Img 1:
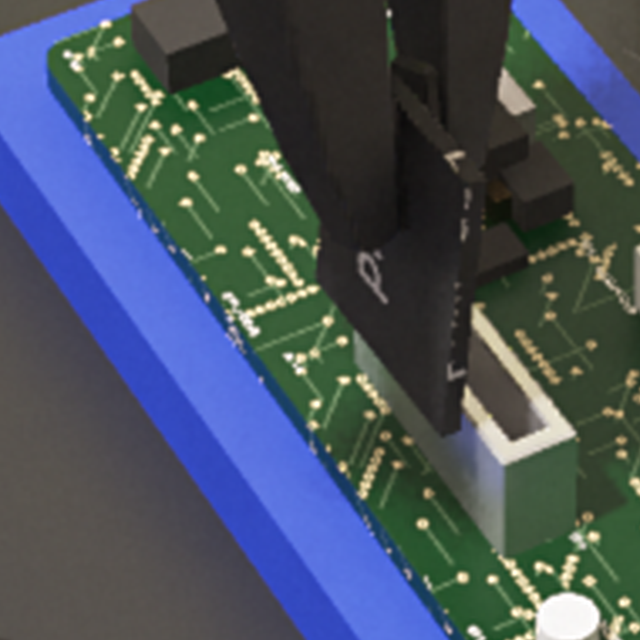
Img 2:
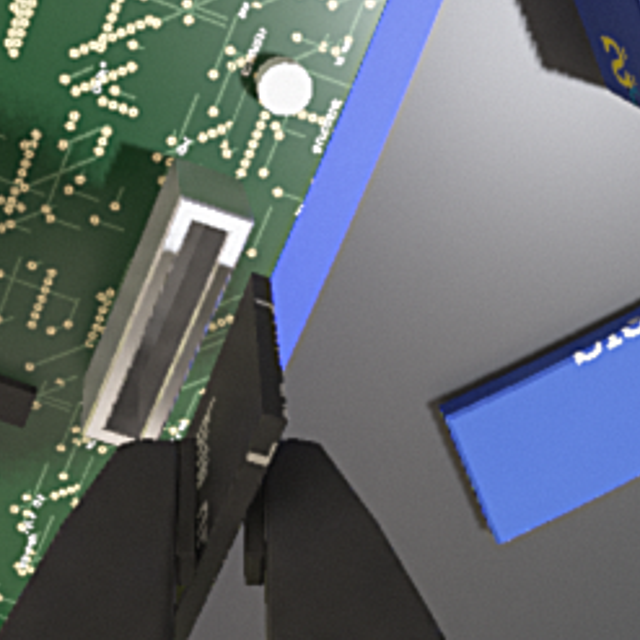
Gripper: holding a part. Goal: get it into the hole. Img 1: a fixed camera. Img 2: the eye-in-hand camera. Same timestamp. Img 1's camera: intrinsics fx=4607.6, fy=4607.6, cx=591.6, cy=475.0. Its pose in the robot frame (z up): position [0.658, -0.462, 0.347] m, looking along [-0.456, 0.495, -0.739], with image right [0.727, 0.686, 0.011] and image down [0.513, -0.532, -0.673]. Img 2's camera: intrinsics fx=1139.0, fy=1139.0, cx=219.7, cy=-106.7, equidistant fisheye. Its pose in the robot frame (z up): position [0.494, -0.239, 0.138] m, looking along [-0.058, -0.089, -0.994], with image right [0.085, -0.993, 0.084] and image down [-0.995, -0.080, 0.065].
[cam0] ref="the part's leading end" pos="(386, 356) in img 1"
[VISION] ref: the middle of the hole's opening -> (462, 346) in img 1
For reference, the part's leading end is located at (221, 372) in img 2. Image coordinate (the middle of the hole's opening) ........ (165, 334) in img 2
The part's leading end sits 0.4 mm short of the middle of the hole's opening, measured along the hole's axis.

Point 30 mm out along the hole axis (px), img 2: (180, 493)
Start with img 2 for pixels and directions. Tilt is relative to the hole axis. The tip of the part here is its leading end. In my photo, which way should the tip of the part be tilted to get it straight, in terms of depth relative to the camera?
Toward the camera
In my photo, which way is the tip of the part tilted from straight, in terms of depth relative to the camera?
Away from the camera
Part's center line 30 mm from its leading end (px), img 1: (407, 118)
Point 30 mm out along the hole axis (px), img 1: (459, 116)
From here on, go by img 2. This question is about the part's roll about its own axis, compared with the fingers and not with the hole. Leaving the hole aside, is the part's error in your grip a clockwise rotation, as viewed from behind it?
Yes
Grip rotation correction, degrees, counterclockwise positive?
+19.7°
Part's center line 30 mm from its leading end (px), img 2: (221, 525)
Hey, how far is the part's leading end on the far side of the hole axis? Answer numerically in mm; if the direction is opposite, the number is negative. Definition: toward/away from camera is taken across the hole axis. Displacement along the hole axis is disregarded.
5
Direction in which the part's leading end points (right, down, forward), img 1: [-0.10, 0.70, 0.71]
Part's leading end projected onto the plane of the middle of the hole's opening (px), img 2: (221, 371)
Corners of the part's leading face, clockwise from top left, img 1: (314, 281), (333, 275), (460, 432), (441, 439)
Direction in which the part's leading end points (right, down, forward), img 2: [0.00, -0.02, 1.00]
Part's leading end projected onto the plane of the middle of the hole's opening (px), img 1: (386, 358)
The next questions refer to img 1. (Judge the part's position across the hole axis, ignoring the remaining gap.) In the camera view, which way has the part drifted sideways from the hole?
To the left
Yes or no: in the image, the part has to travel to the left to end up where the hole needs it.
No
